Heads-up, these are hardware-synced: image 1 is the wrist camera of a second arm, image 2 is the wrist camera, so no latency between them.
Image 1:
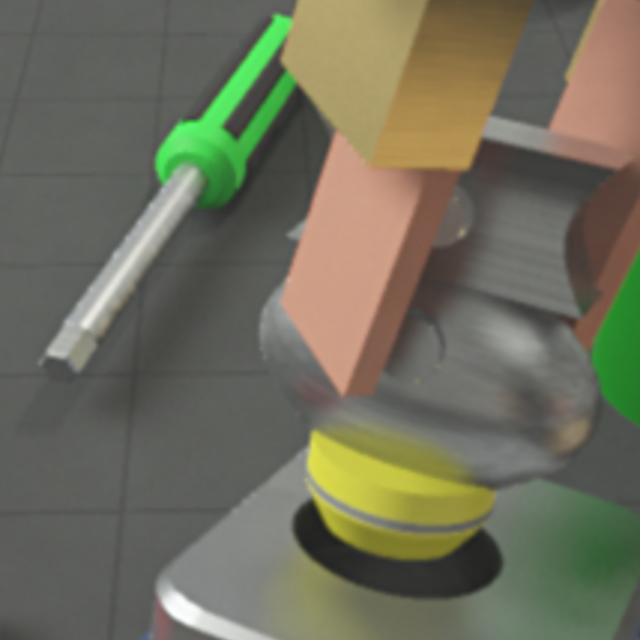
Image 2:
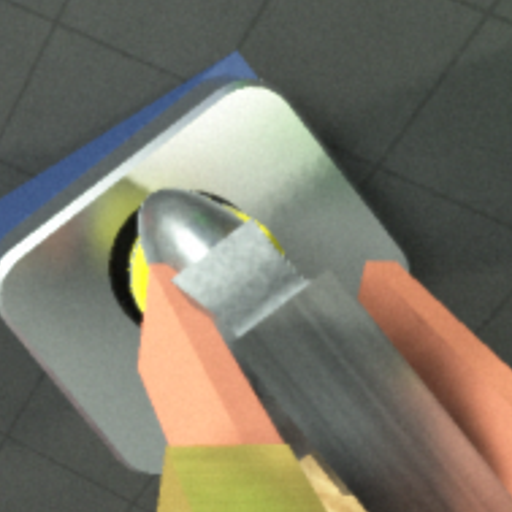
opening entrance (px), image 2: (186, 266)
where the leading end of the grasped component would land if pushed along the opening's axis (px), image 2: (185, 257)
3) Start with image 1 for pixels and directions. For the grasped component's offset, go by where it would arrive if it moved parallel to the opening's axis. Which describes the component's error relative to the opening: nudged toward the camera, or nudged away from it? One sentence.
It's nudged away from the camera.
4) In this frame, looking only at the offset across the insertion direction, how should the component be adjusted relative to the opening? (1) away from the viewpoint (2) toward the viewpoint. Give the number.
2
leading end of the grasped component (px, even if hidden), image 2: (189, 260)
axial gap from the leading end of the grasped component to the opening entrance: 2.0 mm
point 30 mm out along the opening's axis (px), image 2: (246, 323)
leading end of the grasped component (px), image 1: (392, 523)
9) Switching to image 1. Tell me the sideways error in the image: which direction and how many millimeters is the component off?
Left, 1.4 mm
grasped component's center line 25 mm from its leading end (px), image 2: (239, 305)
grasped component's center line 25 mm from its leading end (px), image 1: (420, 387)
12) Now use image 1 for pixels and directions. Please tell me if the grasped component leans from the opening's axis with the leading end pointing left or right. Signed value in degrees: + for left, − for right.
0
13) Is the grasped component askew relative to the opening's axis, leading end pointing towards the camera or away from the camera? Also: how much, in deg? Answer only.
0 deg
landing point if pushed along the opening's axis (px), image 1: (389, 533)
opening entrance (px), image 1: (397, 539)
